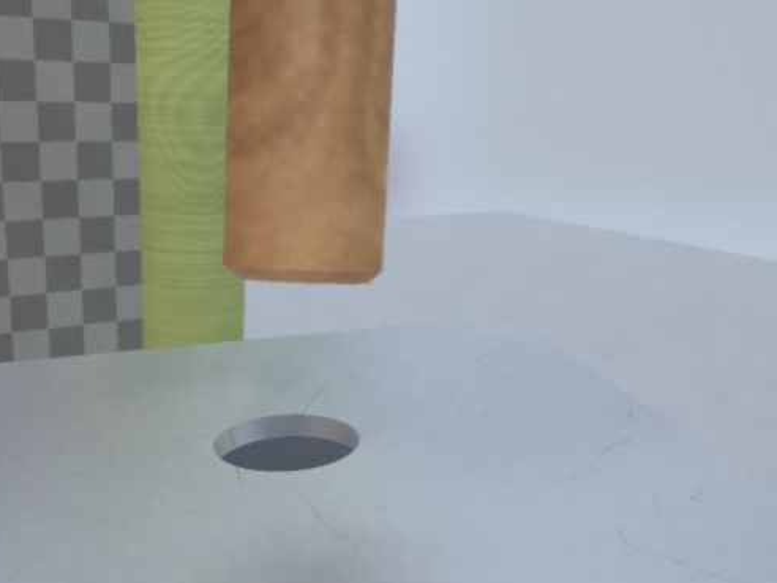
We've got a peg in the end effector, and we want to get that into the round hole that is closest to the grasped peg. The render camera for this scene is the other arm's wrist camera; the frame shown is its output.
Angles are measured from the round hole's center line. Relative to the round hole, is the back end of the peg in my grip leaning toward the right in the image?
Yes
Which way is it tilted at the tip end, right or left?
left
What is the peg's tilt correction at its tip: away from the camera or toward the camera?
The tip needs 11° away from the camera.
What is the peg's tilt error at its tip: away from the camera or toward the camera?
The tip is off by 11° toward the camera.
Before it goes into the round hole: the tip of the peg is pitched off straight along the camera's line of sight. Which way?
Toward the lens
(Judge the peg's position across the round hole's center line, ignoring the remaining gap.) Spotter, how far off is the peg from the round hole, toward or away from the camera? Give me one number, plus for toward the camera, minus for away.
+6.4 mm
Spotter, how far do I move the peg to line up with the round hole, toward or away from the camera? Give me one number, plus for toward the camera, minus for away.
-6.4 mm
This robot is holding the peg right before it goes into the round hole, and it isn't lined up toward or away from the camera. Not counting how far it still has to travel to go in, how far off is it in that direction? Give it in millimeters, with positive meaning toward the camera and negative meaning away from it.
+6.4 mm
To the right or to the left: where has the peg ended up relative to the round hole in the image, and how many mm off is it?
To the right, 4.2 mm
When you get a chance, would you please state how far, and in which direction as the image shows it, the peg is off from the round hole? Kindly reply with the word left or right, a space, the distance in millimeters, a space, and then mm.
right 4.2 mm
